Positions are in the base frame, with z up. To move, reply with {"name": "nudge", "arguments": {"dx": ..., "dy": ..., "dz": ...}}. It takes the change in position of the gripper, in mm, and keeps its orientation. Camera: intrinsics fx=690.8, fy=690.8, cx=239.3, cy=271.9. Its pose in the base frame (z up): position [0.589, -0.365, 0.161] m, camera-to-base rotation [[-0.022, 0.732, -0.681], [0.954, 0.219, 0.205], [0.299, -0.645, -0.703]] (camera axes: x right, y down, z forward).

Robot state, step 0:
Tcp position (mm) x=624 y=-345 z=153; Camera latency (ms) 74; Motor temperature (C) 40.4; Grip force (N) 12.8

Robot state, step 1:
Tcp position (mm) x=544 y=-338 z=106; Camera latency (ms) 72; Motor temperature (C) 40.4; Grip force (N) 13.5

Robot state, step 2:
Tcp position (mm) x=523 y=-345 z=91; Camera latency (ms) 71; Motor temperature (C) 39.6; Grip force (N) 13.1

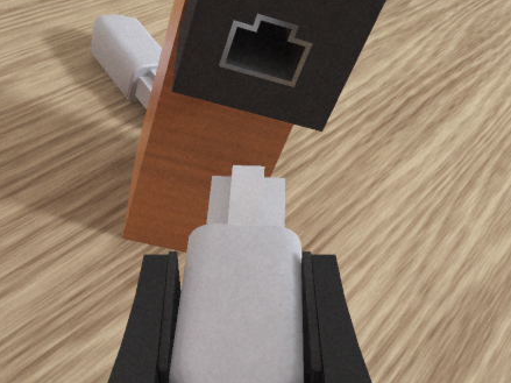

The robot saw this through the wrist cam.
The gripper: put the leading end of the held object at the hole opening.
{"name": "nudge", "arguments": {"dx": -19, "dy": -2, "dz": 14}}
